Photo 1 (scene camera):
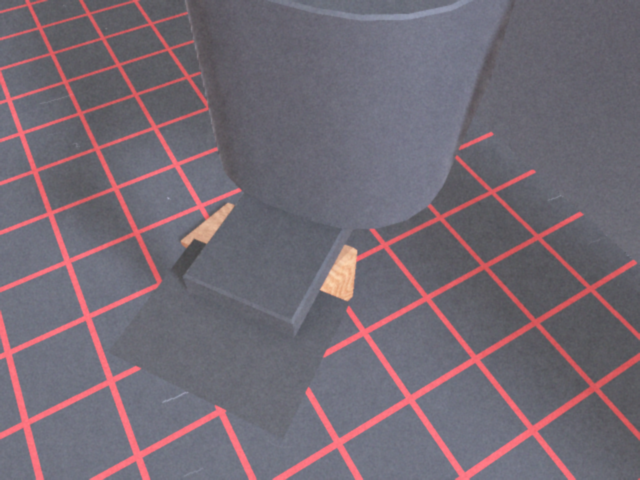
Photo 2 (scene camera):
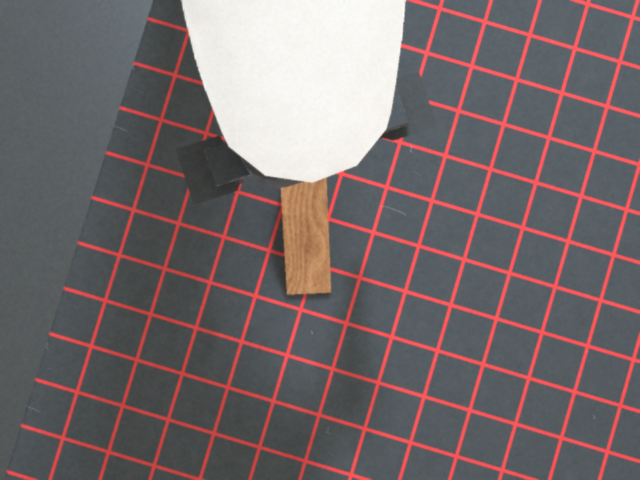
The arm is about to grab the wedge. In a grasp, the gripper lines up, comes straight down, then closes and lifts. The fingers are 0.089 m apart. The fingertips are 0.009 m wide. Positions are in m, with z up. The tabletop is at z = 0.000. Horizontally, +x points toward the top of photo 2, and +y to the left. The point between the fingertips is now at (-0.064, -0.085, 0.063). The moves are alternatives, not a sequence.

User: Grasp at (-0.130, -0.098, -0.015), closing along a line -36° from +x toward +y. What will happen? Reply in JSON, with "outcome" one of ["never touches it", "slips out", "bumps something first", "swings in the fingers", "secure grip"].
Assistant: {"outcome": "bumps something first"}

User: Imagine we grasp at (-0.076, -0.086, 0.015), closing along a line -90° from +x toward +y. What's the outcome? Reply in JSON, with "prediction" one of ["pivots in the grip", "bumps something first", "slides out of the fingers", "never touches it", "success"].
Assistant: {"prediction": "success"}

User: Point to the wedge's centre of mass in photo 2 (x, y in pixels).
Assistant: (305, 219)

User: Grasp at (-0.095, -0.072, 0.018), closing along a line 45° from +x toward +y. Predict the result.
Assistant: It slips out of the fingers as they lift.

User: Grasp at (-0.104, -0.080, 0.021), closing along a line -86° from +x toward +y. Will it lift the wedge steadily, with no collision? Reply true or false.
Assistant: true

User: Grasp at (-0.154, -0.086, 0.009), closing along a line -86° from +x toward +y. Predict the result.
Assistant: A finger catches its edge, and pushes it aside.

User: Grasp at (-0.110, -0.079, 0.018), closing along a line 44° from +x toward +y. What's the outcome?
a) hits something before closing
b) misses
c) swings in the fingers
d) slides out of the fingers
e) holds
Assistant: d

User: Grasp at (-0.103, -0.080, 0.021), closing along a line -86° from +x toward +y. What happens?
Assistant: It's held firmly, and lifts cleanly.

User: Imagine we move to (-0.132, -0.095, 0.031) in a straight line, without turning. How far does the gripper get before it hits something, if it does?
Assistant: All the way

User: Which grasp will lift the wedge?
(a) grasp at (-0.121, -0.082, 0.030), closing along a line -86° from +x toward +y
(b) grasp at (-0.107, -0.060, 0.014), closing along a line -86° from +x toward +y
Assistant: (b)

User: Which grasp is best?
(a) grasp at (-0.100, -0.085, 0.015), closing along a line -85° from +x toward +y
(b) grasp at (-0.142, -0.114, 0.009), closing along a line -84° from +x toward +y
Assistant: (a)

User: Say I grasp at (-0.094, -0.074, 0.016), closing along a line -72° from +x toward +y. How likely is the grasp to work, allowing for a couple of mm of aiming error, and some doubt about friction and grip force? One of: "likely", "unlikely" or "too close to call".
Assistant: likely

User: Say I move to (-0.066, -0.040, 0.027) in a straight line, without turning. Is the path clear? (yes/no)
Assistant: yes
